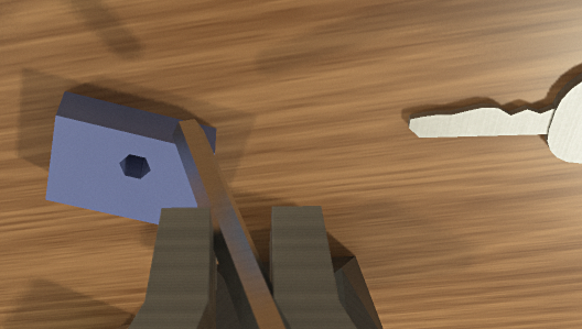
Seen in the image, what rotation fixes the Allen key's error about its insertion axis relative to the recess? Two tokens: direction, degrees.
clockwise 18

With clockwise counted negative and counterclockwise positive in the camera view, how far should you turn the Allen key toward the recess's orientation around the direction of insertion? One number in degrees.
-18°

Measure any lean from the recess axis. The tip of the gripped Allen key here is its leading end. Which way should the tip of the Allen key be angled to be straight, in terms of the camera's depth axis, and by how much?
Toward the camera, 9°

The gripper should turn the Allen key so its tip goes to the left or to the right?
So the tip goes to the right.

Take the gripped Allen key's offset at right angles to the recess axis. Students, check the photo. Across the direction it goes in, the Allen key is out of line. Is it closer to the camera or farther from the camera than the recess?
Closer

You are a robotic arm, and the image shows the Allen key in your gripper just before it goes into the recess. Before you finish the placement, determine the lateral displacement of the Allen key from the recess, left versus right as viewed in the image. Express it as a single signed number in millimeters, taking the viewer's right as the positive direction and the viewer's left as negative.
+10.7 mm

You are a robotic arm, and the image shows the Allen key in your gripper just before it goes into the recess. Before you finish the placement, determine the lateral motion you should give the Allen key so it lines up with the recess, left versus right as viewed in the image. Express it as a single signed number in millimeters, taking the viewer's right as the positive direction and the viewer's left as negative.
-10.7 mm

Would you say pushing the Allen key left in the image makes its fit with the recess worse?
No
